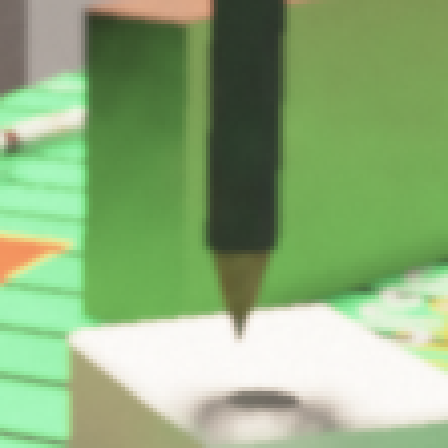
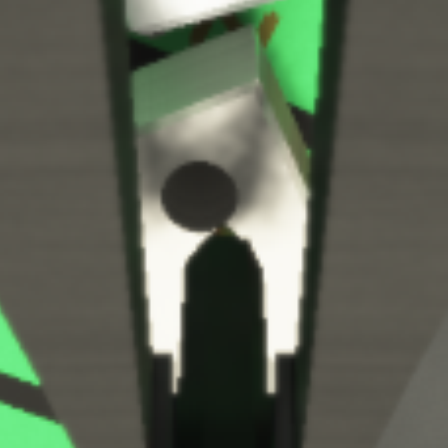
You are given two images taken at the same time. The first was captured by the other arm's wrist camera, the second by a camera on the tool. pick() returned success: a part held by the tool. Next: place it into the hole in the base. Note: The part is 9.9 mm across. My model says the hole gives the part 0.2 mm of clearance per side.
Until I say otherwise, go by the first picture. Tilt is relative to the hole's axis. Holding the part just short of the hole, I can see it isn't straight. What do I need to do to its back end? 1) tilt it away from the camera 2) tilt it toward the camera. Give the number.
2
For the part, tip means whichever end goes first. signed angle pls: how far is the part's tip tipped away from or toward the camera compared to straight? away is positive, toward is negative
-6°
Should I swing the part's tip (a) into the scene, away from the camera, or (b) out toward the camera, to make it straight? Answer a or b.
a
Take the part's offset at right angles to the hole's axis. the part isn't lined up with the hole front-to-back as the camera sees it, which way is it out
back, away from the camera
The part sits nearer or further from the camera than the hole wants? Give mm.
Further, 2 mm.
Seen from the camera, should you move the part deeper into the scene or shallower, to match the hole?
Shallower
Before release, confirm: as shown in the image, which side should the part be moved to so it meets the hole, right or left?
Right
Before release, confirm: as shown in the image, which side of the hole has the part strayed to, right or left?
Left
